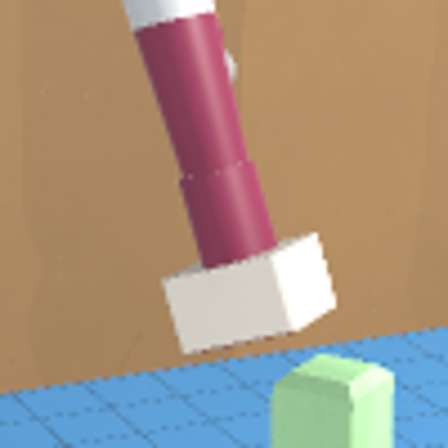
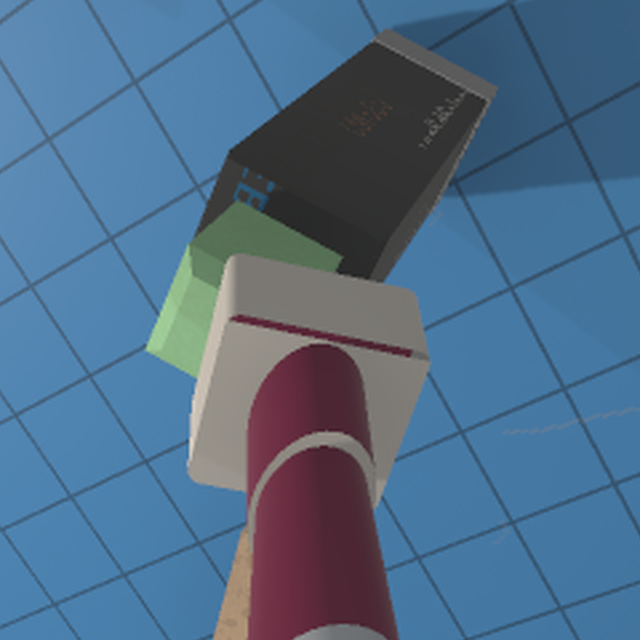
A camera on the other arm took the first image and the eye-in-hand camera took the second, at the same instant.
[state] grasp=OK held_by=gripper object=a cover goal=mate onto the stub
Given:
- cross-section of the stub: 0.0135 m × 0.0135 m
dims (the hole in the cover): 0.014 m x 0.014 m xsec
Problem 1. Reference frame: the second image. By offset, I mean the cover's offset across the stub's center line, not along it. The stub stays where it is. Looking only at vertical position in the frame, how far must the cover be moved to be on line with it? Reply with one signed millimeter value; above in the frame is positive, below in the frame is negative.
-1.7 mm
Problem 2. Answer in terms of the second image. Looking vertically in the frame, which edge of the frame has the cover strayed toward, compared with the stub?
The top edge
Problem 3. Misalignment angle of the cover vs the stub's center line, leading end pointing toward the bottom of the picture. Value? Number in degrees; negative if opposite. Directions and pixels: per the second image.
-9
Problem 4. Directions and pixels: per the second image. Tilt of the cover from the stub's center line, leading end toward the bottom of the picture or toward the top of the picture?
up
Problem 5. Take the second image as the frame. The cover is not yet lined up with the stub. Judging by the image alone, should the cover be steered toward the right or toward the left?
Toward the left
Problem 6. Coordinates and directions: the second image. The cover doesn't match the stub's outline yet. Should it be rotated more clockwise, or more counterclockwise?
It should be rotated more clockwise.
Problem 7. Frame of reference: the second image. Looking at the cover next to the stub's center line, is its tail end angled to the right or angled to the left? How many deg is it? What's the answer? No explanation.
17 degrees right
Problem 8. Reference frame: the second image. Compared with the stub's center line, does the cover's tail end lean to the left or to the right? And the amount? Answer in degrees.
17 degrees right
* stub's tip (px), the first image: (334, 367)
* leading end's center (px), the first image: (261, 330)
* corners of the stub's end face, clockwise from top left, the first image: (291, 371), (321, 353), (376, 364), (347, 383)
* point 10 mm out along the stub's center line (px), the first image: (336, 304)
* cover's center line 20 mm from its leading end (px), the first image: (224, 199)
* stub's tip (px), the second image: (216, 335)
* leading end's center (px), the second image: (301, 353)
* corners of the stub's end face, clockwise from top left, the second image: (192, 275), (273, 319), (239, 393), (160, 350)
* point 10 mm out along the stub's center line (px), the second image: (182, 372)
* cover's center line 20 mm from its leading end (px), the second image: (309, 477)
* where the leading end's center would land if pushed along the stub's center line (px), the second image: (317, 331)
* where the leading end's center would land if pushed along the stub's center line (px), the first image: (260, 368)
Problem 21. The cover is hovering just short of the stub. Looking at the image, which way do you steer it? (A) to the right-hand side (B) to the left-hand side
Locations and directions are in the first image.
A
